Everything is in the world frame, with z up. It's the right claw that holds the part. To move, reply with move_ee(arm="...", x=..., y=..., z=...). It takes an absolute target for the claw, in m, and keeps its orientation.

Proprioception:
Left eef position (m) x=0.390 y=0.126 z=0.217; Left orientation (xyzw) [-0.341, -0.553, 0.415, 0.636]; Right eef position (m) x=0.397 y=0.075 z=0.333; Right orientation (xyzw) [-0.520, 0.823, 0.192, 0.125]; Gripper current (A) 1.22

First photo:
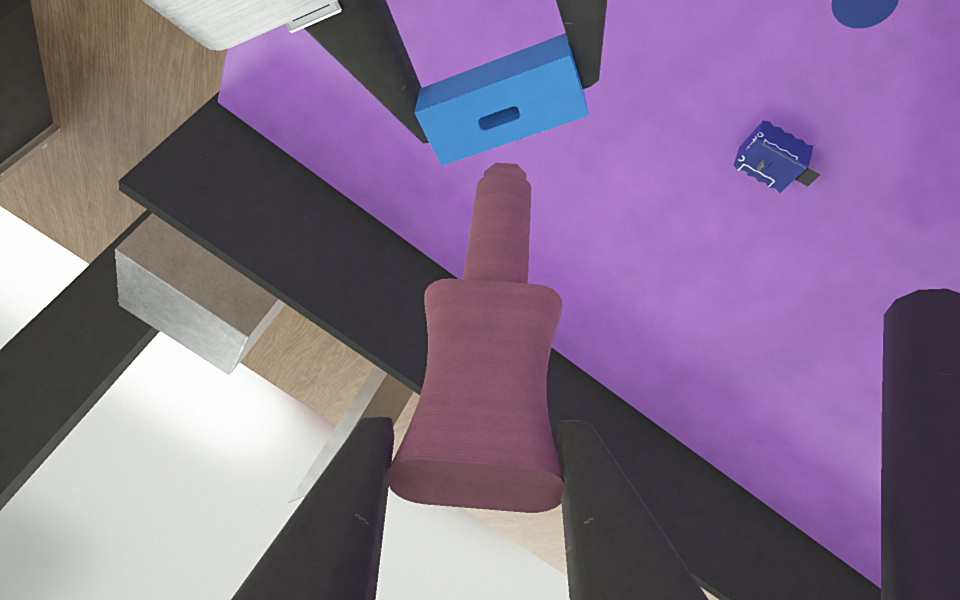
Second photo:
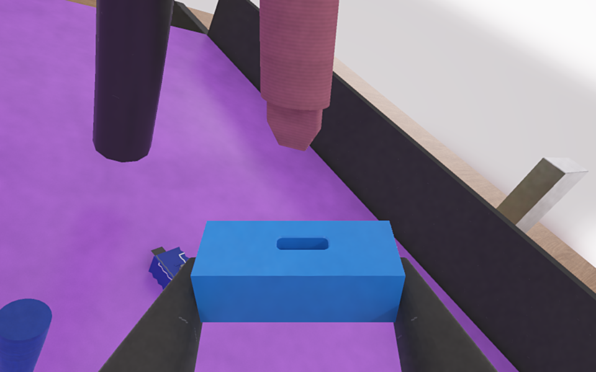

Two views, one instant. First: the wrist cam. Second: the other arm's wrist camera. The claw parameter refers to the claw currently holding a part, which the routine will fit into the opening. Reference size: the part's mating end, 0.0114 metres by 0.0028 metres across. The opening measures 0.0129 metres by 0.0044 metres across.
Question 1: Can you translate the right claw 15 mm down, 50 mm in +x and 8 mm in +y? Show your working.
Now at x=0.397 y=0.075 z=0.333
Move by x=0.050 y=0.008 z=-0.015
x: 0.397 + 0.050 = 0.447
y: 0.075 + 0.008 = 0.083
z: 0.333 - 0.015 = 0.318
Answer: move_ee(arm="right", x=0.447, y=0.083, z=0.318)
